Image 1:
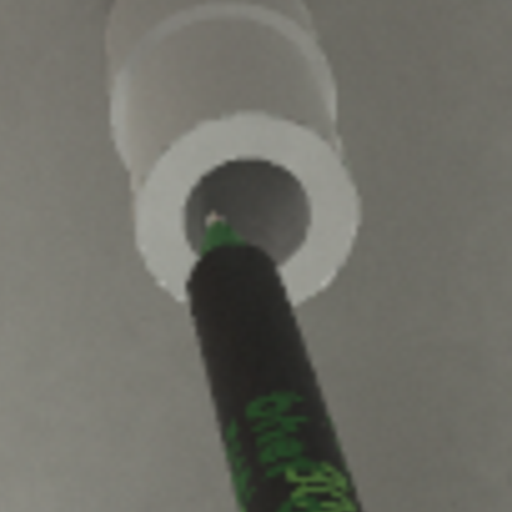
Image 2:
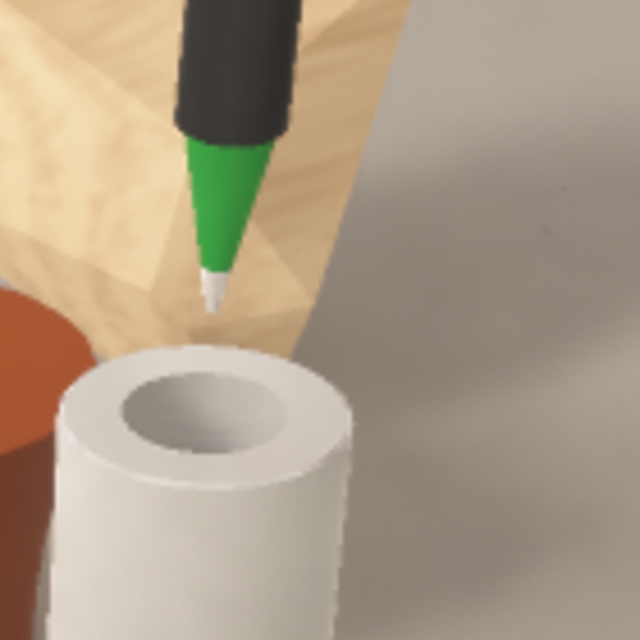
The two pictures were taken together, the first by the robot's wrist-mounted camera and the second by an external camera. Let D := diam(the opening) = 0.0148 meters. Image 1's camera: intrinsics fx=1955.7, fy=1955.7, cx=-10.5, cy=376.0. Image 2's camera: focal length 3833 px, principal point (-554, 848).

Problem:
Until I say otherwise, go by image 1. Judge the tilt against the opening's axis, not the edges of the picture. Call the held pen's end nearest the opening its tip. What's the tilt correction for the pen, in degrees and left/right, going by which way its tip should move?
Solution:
2° right
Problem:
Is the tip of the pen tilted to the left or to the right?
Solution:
The tip is tilted to the left.
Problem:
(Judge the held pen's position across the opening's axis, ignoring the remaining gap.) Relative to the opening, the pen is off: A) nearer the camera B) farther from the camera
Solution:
A
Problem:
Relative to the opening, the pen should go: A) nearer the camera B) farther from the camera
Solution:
B
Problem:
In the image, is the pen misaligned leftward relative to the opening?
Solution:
Yes
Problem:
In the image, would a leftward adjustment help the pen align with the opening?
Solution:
No
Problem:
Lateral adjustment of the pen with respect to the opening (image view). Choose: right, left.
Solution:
Right
